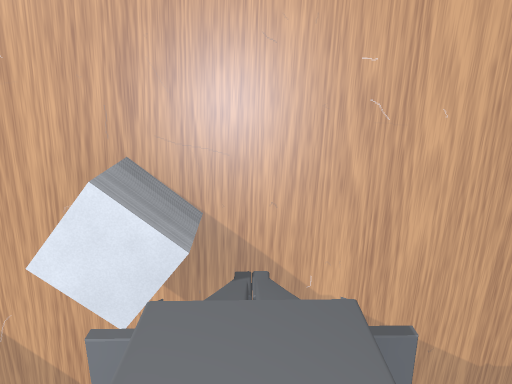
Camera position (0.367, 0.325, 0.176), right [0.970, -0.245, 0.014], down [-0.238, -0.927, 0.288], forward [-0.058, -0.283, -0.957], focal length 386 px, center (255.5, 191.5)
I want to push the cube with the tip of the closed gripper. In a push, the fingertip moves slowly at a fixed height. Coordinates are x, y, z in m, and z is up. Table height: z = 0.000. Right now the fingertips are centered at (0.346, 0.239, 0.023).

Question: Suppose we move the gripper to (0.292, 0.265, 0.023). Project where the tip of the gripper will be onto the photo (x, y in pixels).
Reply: (116, 259)

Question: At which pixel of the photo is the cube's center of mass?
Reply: (125, 237)

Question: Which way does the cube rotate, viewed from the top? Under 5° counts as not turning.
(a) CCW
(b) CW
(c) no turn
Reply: b
